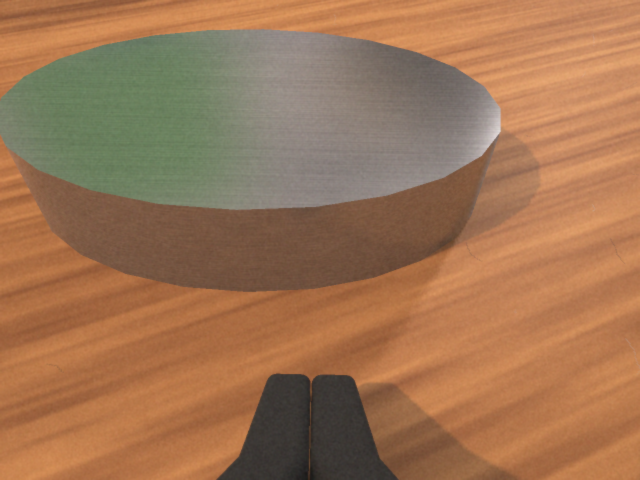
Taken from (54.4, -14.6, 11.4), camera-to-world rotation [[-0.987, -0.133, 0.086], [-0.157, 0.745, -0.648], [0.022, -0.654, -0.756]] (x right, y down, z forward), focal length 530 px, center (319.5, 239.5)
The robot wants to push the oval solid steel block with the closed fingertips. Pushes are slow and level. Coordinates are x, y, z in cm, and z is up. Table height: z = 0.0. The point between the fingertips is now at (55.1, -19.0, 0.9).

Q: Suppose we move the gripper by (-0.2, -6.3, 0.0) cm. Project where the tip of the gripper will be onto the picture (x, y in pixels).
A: (353, 200)

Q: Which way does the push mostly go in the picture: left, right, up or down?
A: up

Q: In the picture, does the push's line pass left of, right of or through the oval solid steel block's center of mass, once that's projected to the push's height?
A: Right of it

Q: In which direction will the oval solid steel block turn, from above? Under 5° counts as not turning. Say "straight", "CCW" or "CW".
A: CCW
